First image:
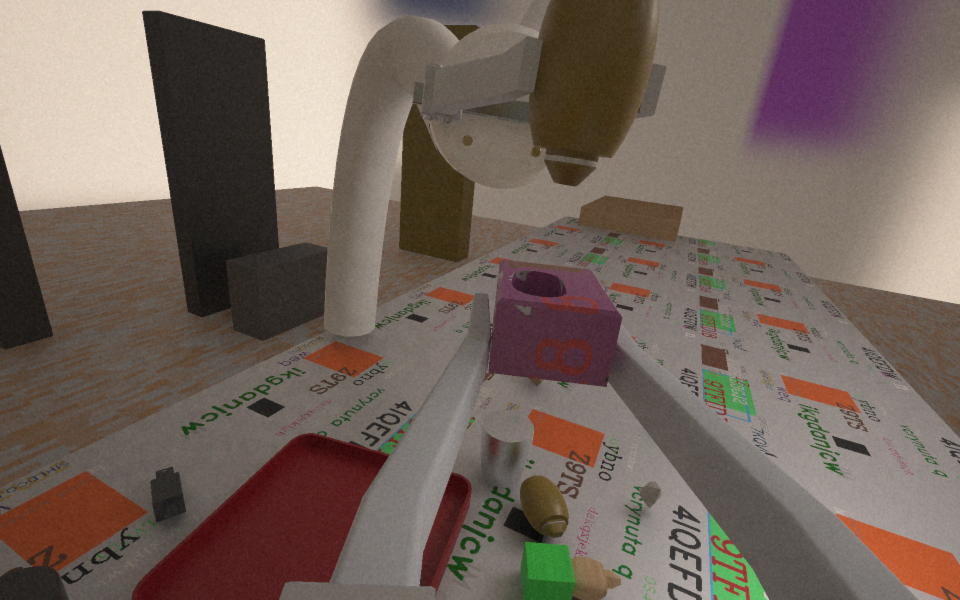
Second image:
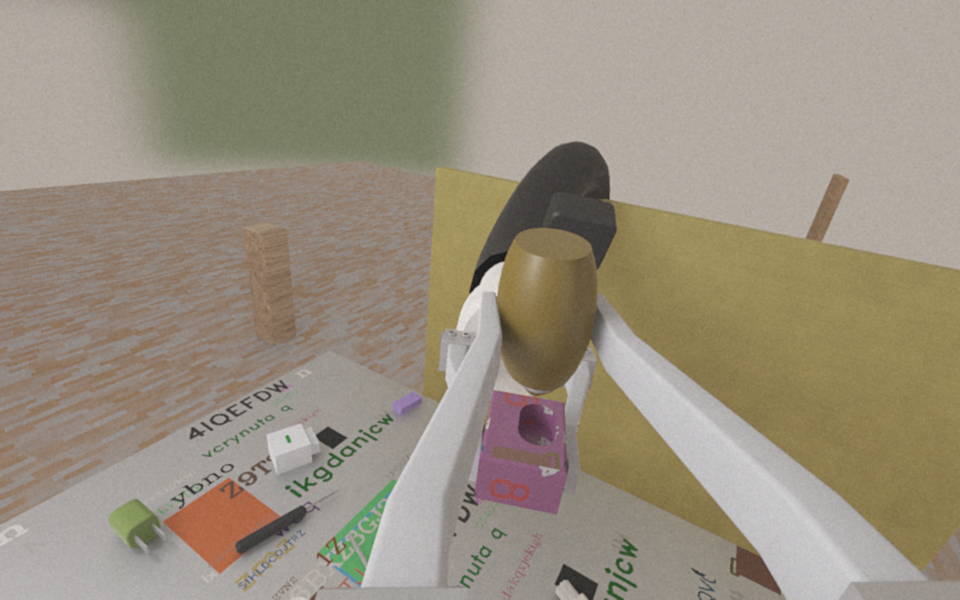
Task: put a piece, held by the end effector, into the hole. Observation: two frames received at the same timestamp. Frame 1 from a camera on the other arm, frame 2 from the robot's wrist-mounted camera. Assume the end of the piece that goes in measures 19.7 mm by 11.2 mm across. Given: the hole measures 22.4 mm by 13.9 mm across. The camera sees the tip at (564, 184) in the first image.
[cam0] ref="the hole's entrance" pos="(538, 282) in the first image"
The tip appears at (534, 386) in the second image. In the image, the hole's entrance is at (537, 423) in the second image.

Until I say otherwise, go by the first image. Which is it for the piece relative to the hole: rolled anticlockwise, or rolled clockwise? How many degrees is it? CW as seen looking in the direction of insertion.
11° anticlockwise

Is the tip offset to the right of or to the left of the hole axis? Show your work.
Tip at (564, 184), hole at (538, 282)
Gap along the axis ≈ 24.9 mm
Pushed straight in, it lands at (550, 271)
Its miss has a component of 10.5 px to the right
Scale that way ≈ 3.63 px/mm
Offset = 10.5 / 3.63 = 2.9 mm
Final answer: Right

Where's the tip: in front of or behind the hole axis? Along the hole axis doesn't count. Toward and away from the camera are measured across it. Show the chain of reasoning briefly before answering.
The first image: tip at (564, 184), hole at (538, 282)
The second image: tip at (534, 386), hole at (537, 423)
Let g be the gap along the axis, d the offset away from the first image's camera, and s the offset to the right in the first image
s ≈ 2.9 mm
In the first image it looks 27.5 mm out along the axis: 0.96 g + 0.29 d = 27.5
In the second image it looks 10.8 mm out along the axis: 0.76 g - 0.64 d + 0.02 s = 10.8
Solving: g = 24.8 mm, d = 12.7 mm
Final answer: Behind

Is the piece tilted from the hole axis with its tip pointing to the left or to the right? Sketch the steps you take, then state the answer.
Tip at (564, 184)
30 mm back along its center line: (590, 62)
If it were straight, that would be at (585, 60)
The difference has a component of 5.7 px to the right
At about 4.07 px/mm, that's 5.7 / 4.07 = 1.4 mm
Its rear end leans asin(1.4 / 30) = 3° that way, so its tip points to the left
Final answer: Left

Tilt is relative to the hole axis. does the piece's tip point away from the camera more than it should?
no

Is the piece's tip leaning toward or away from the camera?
It's leaning toward the camera.
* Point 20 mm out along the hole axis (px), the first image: (550, 206)
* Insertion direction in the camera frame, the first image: [-0.10, 0.93, 0.34]
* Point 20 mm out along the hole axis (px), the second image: (546, 379)
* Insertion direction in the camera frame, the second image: [-0.10, 0.89, 0.44]
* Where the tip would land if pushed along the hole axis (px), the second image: (523, 445)

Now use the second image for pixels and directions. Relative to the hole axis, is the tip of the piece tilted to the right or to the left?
Right

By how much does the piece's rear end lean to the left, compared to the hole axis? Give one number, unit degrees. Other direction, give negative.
3
